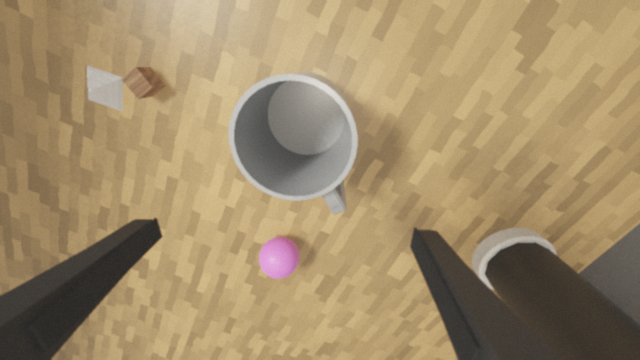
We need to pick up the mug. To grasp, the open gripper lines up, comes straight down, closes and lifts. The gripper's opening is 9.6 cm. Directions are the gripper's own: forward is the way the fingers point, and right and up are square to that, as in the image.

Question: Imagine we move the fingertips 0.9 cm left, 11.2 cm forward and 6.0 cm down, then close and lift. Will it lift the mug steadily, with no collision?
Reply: No
